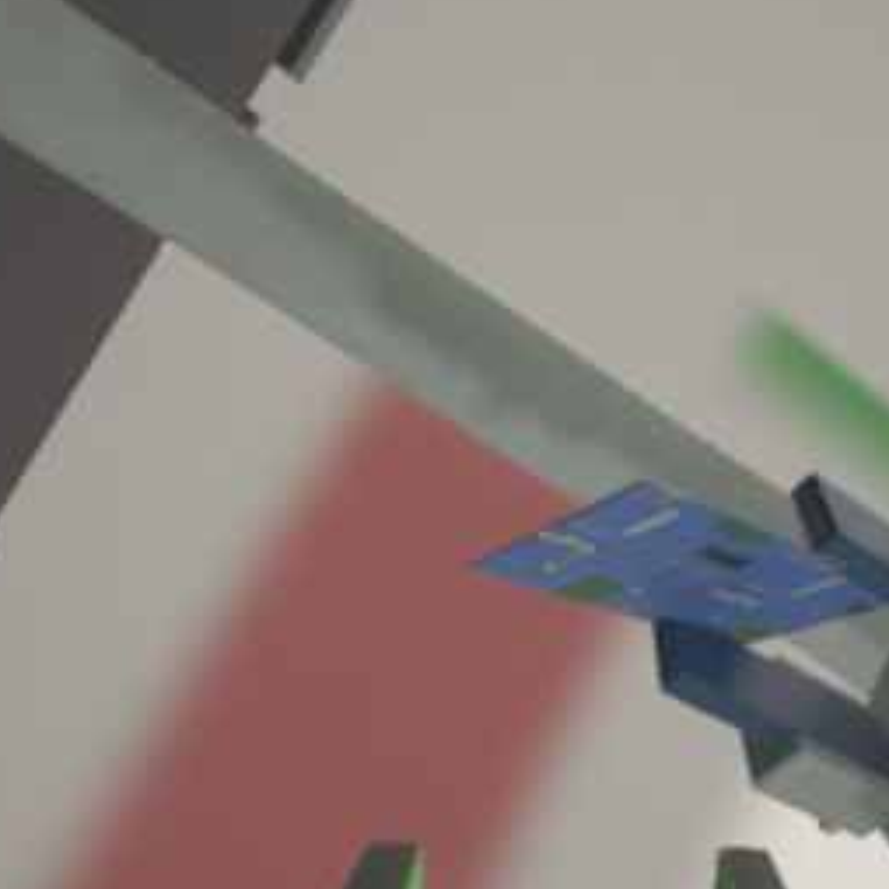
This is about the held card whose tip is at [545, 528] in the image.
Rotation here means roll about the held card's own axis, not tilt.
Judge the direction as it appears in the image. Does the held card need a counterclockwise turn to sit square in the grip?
Yes
